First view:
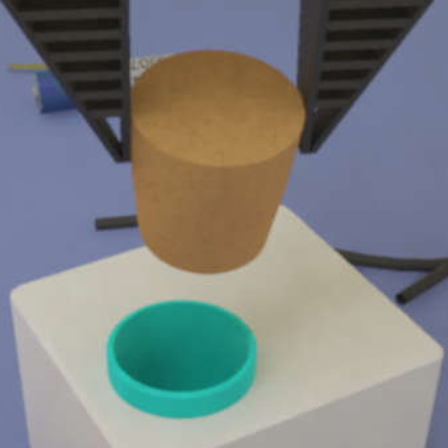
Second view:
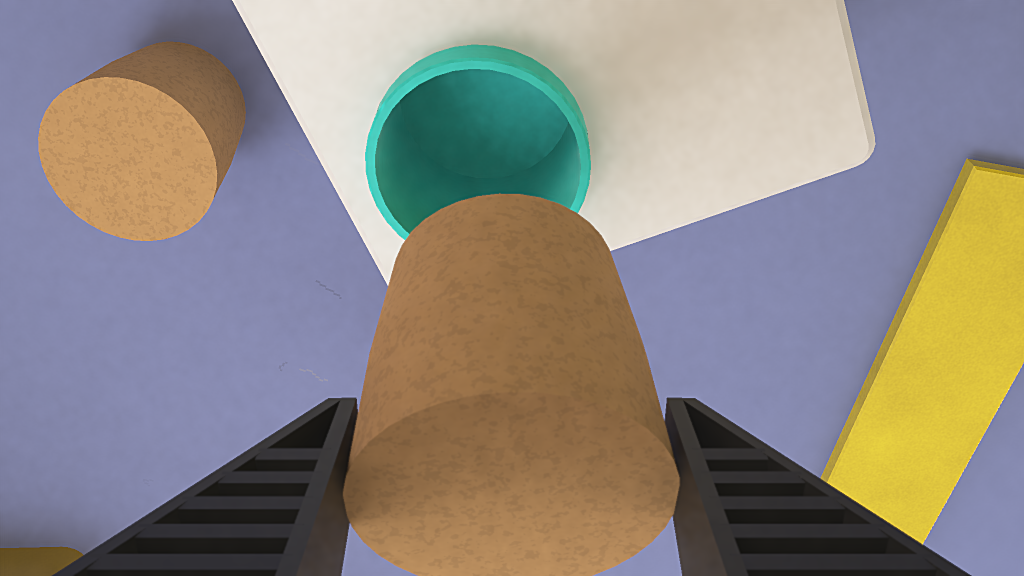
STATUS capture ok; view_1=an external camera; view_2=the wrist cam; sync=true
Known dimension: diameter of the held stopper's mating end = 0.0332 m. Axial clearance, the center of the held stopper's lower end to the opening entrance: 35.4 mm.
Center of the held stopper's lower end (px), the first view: (203, 225)
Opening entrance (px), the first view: (181, 345)
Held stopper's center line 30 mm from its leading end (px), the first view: (215, 122)
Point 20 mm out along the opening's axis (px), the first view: (181, 280)
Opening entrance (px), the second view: (477, 169)
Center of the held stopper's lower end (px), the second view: (504, 282)
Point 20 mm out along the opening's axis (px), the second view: (471, 224)
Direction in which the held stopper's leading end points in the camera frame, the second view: [-0.03, -0.68, 0.73]
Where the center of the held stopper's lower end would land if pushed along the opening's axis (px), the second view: (508, 173)
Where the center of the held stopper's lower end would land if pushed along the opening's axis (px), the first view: (202, 345)

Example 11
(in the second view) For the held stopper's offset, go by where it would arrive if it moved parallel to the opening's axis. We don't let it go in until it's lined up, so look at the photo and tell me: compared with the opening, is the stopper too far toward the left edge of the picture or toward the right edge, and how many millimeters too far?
Toward the right edge, 5 mm

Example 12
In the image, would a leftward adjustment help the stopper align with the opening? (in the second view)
Yes

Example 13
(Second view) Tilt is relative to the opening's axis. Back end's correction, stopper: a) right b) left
b

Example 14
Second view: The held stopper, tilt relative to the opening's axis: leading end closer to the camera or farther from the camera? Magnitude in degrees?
Closer, 11.9°

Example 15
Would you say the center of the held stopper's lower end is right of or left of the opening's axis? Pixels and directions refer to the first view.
Right

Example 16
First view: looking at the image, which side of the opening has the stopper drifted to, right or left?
right
